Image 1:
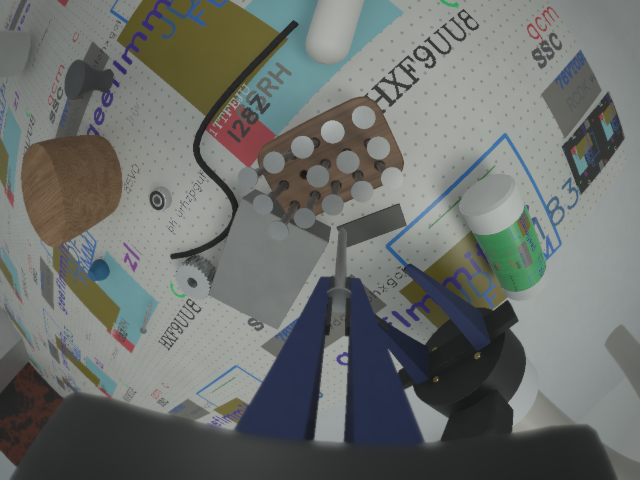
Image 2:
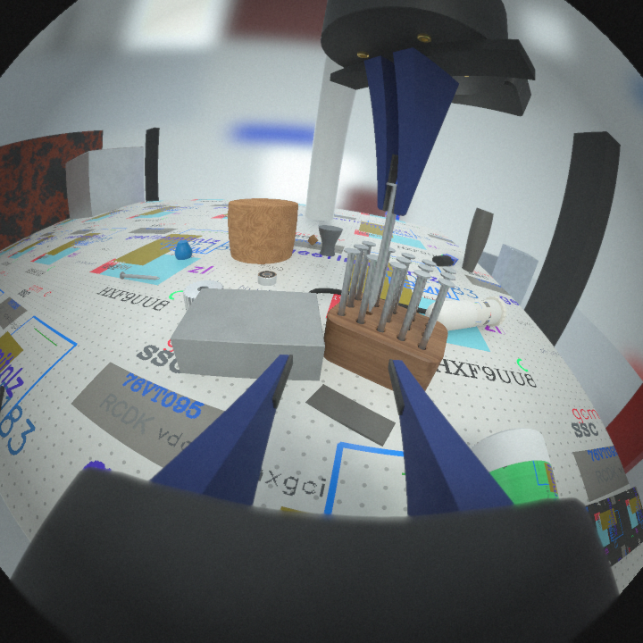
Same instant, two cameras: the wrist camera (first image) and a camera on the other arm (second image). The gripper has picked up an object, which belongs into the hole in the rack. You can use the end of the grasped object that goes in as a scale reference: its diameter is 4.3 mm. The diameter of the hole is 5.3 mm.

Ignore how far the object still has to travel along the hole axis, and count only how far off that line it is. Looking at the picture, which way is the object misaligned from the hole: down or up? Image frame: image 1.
Down

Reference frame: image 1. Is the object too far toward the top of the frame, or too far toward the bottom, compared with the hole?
Too far toward the bottom

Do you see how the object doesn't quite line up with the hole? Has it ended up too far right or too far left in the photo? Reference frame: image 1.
It's ended up too far right.

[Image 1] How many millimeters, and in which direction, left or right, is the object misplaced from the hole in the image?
23.3 mm, right

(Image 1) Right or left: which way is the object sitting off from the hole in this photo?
right
